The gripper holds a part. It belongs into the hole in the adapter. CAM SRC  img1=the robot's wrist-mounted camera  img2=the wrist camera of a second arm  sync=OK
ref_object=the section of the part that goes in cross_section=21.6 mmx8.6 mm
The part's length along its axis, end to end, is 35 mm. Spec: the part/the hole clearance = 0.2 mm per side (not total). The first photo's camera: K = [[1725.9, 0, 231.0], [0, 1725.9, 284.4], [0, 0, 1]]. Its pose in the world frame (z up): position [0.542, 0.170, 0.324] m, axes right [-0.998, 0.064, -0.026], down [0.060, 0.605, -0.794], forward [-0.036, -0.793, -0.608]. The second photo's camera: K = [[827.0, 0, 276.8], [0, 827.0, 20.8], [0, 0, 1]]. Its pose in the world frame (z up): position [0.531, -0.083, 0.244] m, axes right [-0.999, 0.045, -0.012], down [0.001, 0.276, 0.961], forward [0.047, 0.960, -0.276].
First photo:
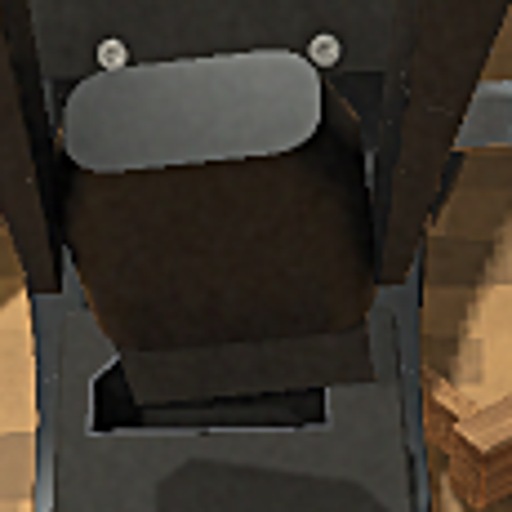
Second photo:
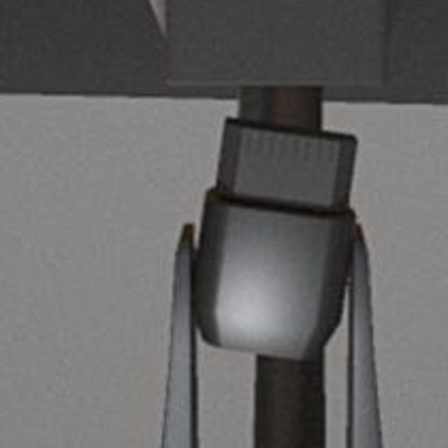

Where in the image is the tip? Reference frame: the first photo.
(254, 354)

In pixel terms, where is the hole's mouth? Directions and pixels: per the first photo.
(208, 387)

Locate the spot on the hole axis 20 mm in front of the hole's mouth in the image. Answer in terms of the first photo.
(204, 265)

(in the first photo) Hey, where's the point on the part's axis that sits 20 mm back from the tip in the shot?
(220, 225)

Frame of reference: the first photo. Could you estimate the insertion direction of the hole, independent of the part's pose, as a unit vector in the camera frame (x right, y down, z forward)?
[0.01, 0.57, 0.82]

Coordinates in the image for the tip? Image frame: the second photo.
(291, 129)

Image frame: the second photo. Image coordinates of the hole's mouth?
(264, 79)

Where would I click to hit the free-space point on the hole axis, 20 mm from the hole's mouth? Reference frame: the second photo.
(264, 205)

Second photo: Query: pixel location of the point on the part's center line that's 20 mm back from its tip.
(273, 251)

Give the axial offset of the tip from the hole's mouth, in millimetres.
8.2

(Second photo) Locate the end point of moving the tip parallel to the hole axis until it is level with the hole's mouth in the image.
(291, 78)

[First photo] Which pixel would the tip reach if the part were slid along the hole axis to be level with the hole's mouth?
(253, 400)

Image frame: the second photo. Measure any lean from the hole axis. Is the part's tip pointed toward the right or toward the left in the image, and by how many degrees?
Toward the right, 8°

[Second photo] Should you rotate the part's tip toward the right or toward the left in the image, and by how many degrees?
Toward the left, 8°

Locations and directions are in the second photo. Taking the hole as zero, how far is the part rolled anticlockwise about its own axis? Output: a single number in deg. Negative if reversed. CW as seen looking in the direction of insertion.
0
